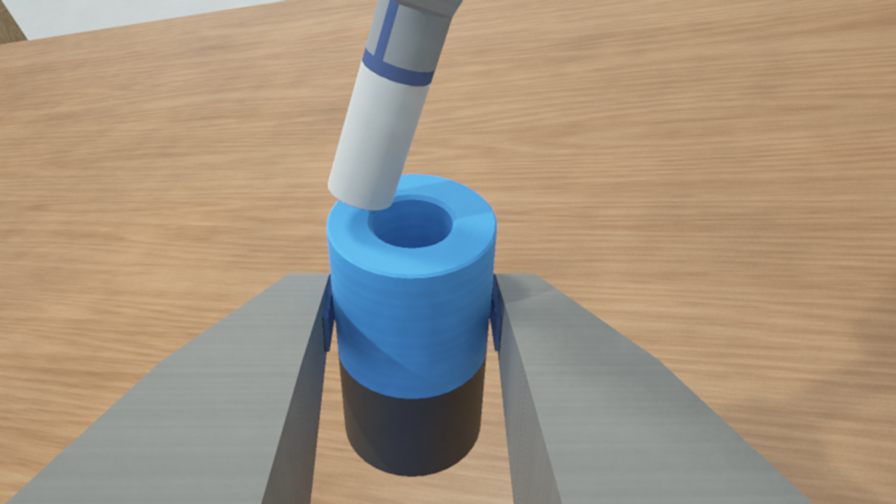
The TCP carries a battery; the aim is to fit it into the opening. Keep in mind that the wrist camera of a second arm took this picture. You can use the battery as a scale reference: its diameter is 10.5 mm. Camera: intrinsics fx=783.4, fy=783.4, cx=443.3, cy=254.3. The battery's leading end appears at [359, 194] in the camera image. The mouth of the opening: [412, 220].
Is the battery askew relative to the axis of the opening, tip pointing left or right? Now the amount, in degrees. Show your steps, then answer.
Tip at [359, 194]
20 mm back along its center line: [395, 76]
If it were straight, that would be at [353, 78]
The difference has a component of 42.0 px right
At about 7.01 px/mm, that's 42.0 / 7.01 = 6.0 mm
Its rear end leans asin(6.0 / 20) = 17° that way, so its tip points left
Final answer: left, 17°
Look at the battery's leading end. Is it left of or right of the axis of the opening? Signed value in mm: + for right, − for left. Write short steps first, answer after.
Tip at [359, 194], opening at [412, 220]
Gap along the axis ≈ 4.2 mm
Pushed straight in, it lands at [361, 216]
Its miss has a component of 51.1 px left
Scale that way ≈ 6.25 px/mm
Offset = 51.1 / 6.25 = 8.2 mm
Final answer: -8.2
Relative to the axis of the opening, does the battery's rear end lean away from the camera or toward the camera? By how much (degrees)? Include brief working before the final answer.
If it were straight, the battery would be seen about 55° from end-on
It's seen about 64° from end-on
Its rear end leans 64 - 55 = 9° away from the camera, so its tip points toward the camera
Final answer: away, 9°
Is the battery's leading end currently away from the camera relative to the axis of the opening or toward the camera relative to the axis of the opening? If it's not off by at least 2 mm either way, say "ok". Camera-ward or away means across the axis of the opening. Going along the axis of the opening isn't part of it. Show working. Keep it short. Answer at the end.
Tip at [359, 194], opening at [412, 220]
Gap along the axis ≈ 4.2 mm
Pushed straight in, it lands at [361, 216]
Its miss has a component of 5.5 px away from the camera
Scale that way ≈ 3.75 px/mm
Offset = 5.5 / 3.75 = 1.5 mm
Final answer: ok
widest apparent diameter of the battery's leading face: 64 px
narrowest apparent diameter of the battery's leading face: 28 px
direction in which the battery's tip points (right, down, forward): [-0.31, 0.82, 0.48]
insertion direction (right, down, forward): [-0.02, 0.77, 0.64]
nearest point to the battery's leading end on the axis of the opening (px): [412, 198]
